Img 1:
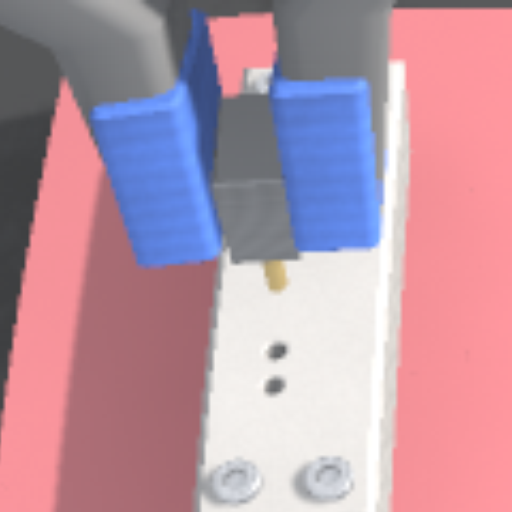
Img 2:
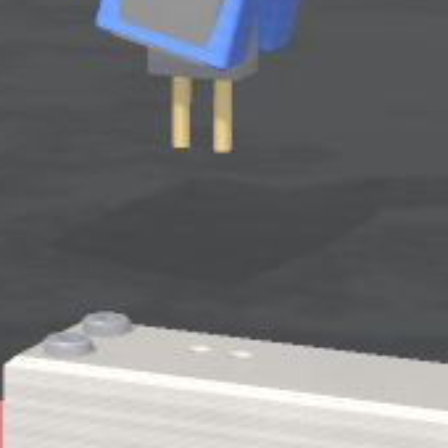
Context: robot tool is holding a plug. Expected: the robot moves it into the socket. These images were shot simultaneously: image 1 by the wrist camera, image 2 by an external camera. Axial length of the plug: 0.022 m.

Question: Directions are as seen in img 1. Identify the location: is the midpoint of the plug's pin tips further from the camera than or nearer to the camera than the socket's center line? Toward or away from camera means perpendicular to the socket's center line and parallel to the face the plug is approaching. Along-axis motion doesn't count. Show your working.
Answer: Img 1: leading end at [278, 264], socket at [273, 367]
Img 2: leading end at [201, 147], socket at [219, 352]
Let g be the gap along the axis, d the offset away from img 1's camera, and s the offset to the right in img 1
s ≈ 3.6 mm
In img 1 it looks 10.6 mm out along the axis: 0.51 g + 0.86 d - 0.02 s = 10.6
In img 2 it looks 23.1 mm out along the axis: 0.97 g - 0.03 d - 0.25 s = 23.1
Solving: g = 24.7 mm, d = -2.2 mm
So: Nearer

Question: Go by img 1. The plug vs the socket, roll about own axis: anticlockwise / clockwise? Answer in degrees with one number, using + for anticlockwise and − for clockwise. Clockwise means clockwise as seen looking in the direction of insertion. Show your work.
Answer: Across its leading end, its midline runs from [269, 264] to [288, 263]
Matched to the socket, that would run from [269, 264] to [288, 264]
So it's rolled about 2° anticlockwise
So: +2

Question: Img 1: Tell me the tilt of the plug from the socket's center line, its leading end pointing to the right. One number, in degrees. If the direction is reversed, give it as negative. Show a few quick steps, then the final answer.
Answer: Leading end at [278, 264]
20 mm back along its center line: [254, 149]
If it were straight, that would be at [246, 148]
The difference has a component of 7.1 px to the right
At about 12.14 px/mm, that's 7.1 / 12.14 = 0.6 mm
Its rear end leans asin(0.6 / 20) = 2° that way, so its leading end points to the left
So: -2
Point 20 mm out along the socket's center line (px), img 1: [245, 281]
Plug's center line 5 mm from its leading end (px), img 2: [202, 105]
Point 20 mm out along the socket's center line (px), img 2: [224, 183]
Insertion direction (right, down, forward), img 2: [-0.04, 1.00, 0.09]
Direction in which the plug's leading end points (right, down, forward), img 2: [-0.02, 0.99, 0.12]
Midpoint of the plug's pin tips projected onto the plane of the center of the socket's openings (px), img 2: [195, 359]
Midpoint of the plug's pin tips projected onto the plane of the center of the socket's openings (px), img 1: [308, 374]
